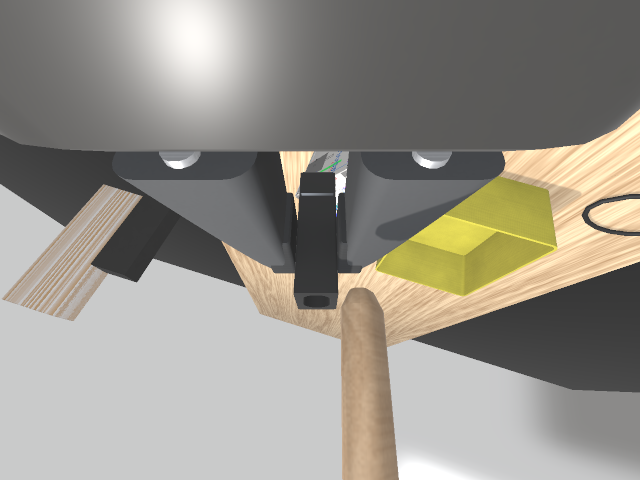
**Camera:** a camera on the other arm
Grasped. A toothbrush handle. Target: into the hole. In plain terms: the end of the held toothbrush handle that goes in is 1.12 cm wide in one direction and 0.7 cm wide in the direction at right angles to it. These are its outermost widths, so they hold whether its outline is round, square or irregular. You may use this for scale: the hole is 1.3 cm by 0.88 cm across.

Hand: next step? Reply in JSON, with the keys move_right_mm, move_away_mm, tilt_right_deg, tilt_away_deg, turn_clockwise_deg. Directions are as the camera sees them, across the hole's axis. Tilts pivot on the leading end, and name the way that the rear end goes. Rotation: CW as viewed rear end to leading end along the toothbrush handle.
{"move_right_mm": -11.8, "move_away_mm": 26.3, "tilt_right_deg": 1, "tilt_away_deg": 1, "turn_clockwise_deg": 36}
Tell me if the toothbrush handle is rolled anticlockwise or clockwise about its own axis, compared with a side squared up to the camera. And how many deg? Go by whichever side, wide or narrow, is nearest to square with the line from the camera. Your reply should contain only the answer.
28° anticlockwise
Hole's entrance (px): (316,301)
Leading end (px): (361,292)
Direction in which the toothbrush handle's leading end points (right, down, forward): [0.02, -0.87, 0.49]
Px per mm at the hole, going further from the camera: 1.0
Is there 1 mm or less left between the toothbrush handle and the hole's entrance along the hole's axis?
No
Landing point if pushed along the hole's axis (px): (359,267)
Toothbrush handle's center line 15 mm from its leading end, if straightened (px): (367,367)
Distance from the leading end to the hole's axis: 28.8 mm
